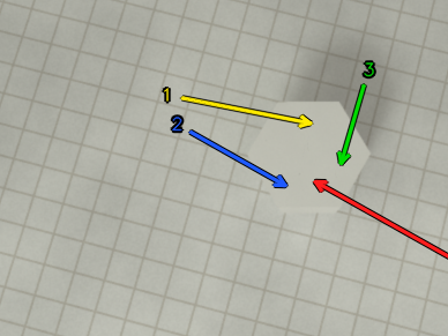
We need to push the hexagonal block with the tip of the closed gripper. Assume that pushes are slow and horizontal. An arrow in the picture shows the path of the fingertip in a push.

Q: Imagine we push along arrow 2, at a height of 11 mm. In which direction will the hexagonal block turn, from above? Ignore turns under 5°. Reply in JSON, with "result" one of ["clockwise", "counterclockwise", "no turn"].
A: {"result": "counterclockwise"}

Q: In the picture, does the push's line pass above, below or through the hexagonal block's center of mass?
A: Below it

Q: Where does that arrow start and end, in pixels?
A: From (190, 132) to (285, 185)
